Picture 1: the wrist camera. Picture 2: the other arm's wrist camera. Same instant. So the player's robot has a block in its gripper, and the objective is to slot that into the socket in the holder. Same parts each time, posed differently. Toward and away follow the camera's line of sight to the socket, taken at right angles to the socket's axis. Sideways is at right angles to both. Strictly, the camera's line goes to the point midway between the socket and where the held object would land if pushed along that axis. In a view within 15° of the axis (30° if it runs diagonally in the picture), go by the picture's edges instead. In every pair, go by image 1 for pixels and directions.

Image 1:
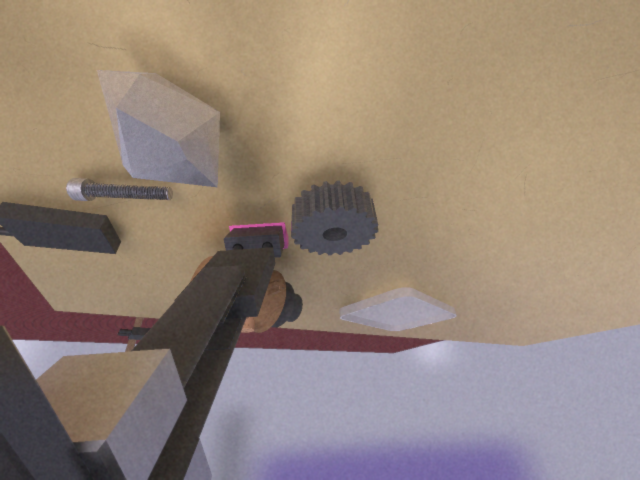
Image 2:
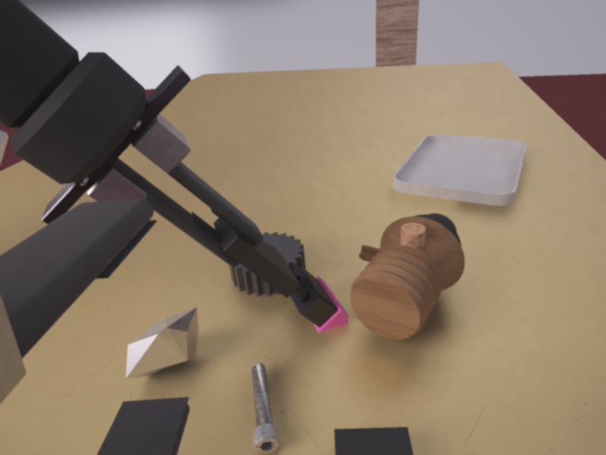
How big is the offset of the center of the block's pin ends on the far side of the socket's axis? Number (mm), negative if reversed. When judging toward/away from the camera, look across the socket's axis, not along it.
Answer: 0.0
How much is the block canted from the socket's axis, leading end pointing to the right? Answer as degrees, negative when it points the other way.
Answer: 0
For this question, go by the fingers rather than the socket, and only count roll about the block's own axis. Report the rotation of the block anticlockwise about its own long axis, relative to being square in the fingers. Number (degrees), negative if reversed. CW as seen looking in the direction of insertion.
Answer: 0

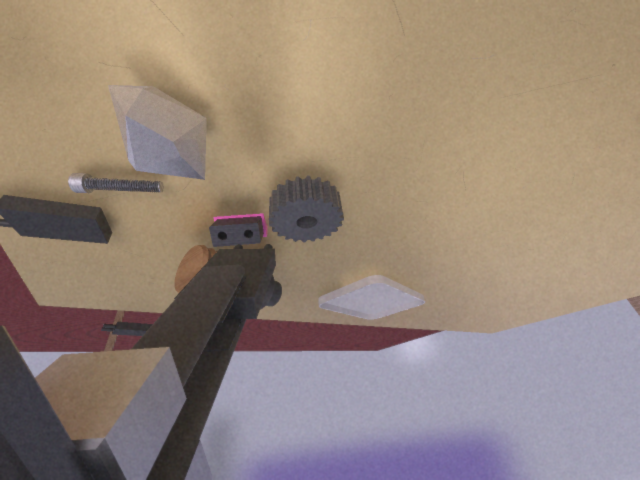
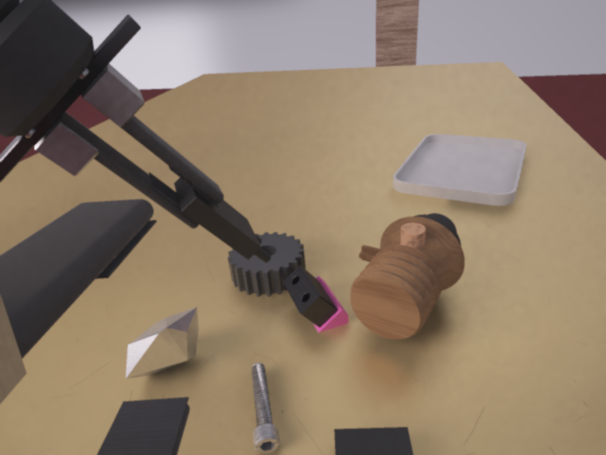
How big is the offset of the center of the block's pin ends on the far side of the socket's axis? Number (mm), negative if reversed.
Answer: -10.5
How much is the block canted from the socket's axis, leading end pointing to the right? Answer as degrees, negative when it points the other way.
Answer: 4
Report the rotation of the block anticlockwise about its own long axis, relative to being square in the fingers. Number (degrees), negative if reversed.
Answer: -3

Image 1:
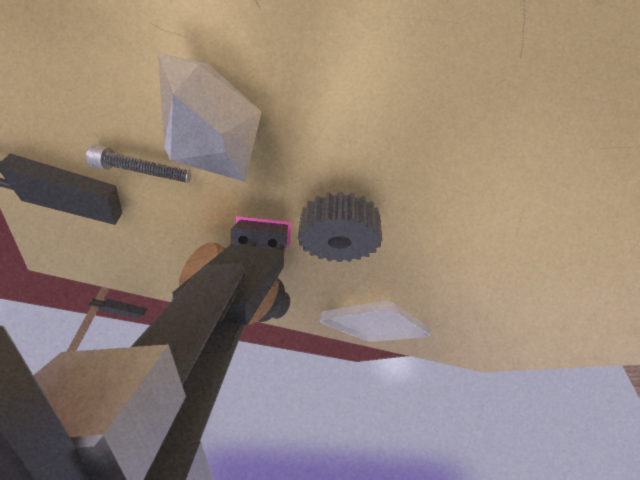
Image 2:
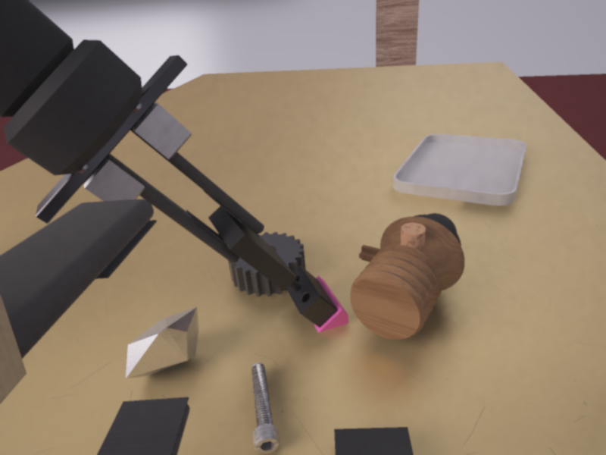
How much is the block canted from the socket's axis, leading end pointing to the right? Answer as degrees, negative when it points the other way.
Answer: 8
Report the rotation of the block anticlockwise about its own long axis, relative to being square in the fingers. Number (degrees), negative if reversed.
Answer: -7

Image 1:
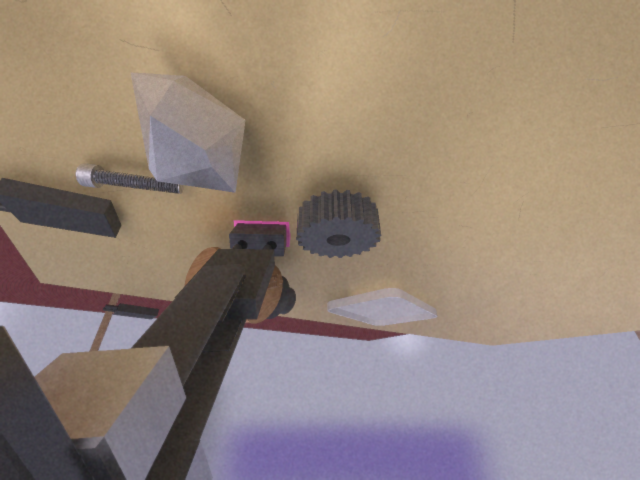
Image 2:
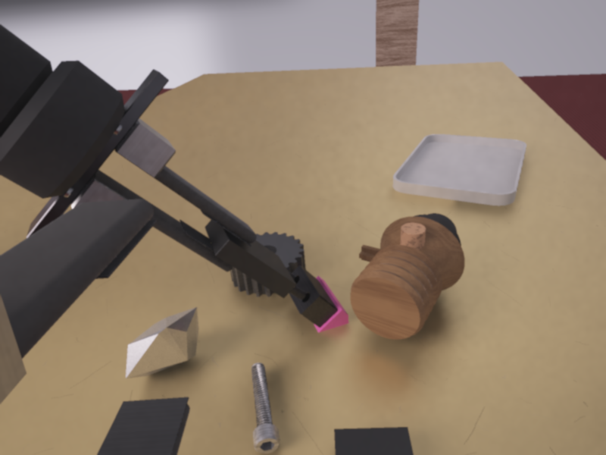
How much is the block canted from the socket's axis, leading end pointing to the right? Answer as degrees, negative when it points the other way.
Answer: 2
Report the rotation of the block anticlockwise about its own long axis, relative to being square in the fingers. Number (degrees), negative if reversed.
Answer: -5
